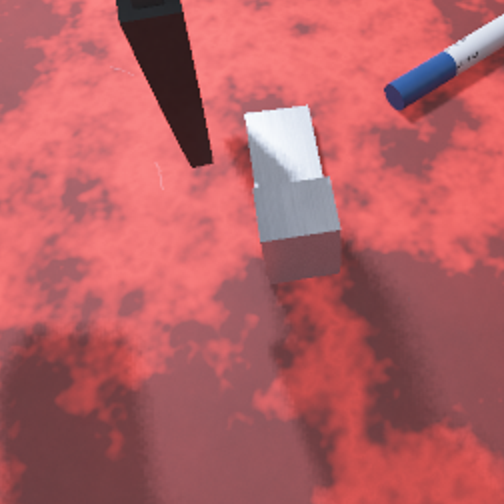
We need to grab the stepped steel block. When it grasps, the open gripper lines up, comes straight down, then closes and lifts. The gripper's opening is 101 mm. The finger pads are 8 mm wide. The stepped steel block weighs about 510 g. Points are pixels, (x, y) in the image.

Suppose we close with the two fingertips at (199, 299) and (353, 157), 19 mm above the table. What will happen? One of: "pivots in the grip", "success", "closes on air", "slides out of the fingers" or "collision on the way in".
slides out of the fingers
